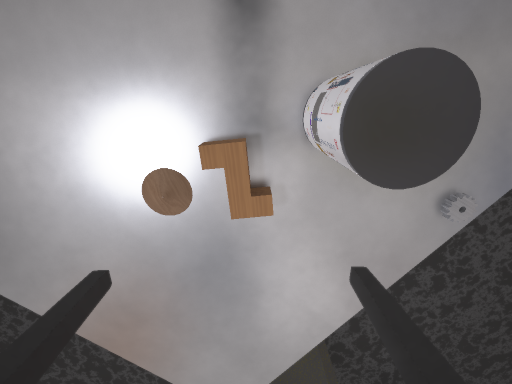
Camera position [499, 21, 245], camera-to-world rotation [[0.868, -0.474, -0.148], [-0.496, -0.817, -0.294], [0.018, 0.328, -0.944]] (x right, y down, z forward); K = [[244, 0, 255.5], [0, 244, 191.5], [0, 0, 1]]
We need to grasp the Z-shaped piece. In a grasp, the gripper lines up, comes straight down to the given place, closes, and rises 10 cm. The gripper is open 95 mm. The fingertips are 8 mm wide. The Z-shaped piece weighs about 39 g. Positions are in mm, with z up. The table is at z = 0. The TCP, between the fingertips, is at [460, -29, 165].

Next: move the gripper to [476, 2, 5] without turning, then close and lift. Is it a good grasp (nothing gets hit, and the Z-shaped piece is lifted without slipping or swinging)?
No.
